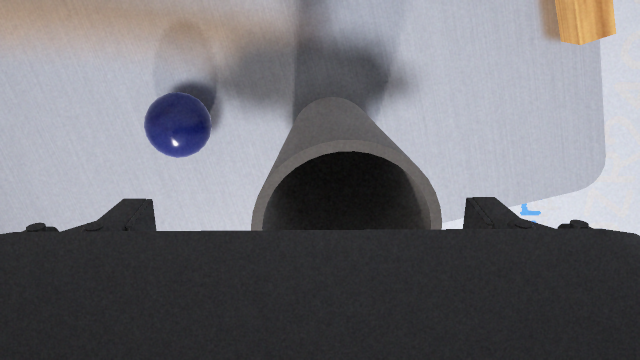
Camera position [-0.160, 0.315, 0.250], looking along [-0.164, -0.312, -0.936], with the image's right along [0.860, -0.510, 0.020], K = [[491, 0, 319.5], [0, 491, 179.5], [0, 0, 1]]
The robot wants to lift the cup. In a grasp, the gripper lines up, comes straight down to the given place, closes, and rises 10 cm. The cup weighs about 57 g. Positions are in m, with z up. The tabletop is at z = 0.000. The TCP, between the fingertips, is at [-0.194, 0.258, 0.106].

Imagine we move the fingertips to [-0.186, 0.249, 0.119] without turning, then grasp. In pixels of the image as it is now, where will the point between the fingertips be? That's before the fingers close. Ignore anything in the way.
[349, 245]

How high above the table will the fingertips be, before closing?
0.119 m

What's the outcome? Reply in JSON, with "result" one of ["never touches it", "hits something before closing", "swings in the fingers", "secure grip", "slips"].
{"result": "never touches it"}

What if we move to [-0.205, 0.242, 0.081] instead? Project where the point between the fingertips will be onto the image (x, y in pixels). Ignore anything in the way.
[307, 235]

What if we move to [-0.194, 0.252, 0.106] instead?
[321, 232]
